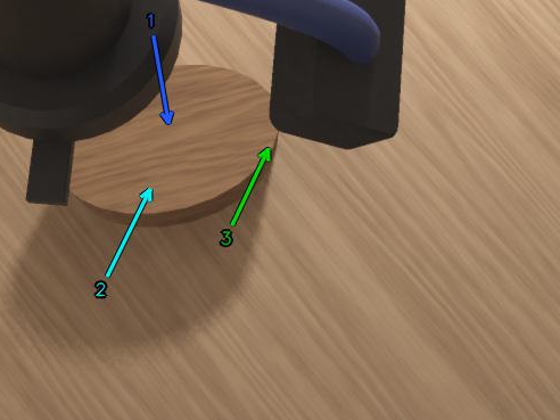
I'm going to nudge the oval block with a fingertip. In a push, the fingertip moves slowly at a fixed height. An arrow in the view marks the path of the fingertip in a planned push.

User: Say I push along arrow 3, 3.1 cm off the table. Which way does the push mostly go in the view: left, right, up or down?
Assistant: up

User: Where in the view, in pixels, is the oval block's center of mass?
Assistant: (170, 148)

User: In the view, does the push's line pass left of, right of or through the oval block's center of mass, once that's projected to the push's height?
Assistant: Right of it

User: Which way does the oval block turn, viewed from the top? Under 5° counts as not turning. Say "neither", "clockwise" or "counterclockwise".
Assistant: counterclockwise
